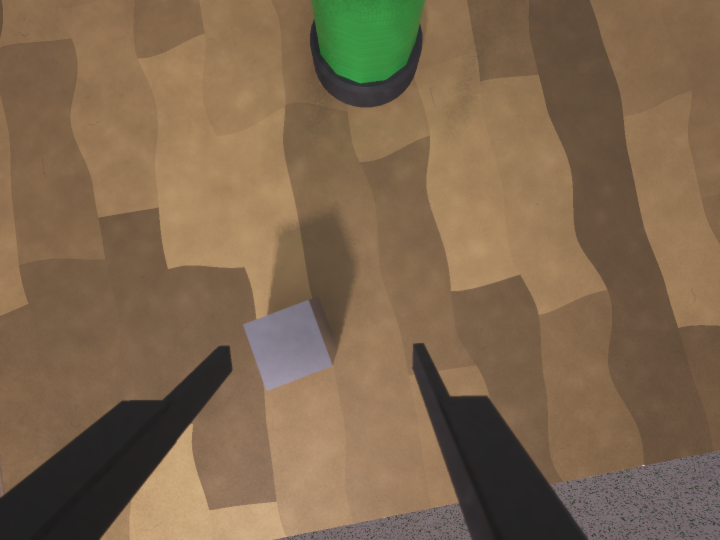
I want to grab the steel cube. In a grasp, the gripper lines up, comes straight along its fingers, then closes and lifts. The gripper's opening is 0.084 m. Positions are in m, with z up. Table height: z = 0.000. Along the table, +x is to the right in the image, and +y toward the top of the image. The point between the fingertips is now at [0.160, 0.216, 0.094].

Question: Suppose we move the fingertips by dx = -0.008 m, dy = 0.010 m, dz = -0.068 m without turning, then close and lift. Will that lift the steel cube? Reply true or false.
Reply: false

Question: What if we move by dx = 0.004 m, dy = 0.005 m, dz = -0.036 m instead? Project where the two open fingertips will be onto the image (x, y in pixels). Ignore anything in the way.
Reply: [266, 331] and [406, 330]

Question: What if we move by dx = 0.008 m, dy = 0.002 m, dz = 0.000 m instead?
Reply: [250, 352] and [430, 350]

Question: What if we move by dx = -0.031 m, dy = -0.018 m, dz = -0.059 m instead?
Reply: [226, 360] and [350, 358]

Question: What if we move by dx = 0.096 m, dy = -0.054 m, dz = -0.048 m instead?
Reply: [416, 422] and [549, 420]
